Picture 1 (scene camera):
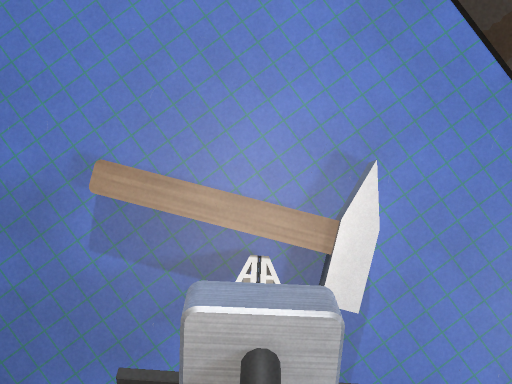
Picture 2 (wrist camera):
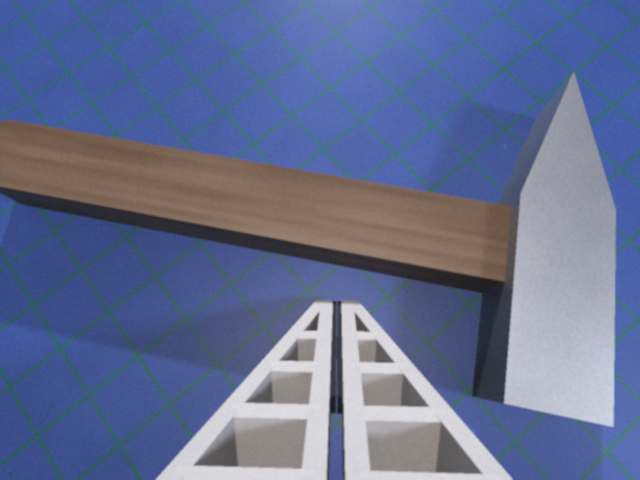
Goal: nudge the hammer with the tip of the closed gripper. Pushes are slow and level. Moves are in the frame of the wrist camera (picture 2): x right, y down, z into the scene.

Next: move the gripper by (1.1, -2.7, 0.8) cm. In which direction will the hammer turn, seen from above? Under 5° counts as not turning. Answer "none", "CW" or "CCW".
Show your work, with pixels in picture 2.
The push goes from (337, 307) to (373, 210).
In picture 2, it goes mostly up.
The center of mass is at (509, 260). Projected to the push's height, it's at (504, 263).
The push's line passes left of the center of mass.
Pushing up, left of the center of mass, turns it clockwise.
Answer: CW
